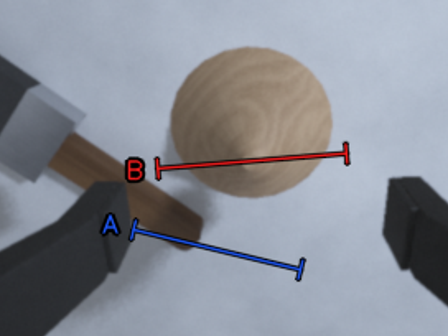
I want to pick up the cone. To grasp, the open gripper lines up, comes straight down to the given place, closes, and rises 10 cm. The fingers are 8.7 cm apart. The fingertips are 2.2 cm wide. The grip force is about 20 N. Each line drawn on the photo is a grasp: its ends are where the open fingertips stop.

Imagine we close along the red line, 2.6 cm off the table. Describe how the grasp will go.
It slips out of the fingers as they lift.
